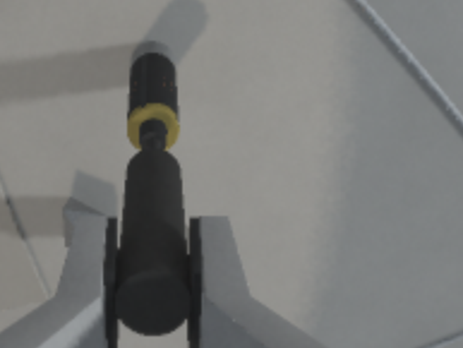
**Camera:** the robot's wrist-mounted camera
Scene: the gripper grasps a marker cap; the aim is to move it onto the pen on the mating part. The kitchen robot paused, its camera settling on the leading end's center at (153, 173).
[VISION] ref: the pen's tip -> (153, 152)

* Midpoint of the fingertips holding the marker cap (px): (153, 261)
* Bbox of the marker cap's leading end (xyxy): [126, 147, 181, 198]
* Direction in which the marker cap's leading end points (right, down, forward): [0.02, -0.26, 0.96]
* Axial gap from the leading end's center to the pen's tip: 30.7 mm
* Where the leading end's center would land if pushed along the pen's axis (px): (153, 114)

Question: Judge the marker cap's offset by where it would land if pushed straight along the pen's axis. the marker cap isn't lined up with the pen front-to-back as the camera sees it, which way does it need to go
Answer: back, away from the camera

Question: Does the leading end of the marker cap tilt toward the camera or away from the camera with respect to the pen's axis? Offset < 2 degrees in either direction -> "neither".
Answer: Away
